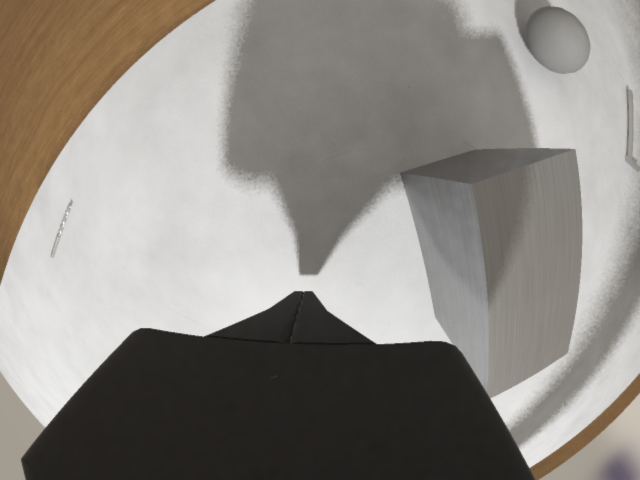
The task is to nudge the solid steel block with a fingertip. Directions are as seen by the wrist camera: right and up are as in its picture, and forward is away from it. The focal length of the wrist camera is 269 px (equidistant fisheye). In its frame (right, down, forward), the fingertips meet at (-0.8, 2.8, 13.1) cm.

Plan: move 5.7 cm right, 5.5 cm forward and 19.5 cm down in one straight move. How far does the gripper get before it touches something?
All the way

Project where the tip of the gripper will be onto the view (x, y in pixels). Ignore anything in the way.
(370, 473)

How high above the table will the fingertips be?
1.1 cm

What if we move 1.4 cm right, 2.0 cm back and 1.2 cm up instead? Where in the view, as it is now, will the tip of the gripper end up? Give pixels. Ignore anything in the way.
(334, 278)

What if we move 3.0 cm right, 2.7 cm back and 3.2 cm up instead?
(377, 229)
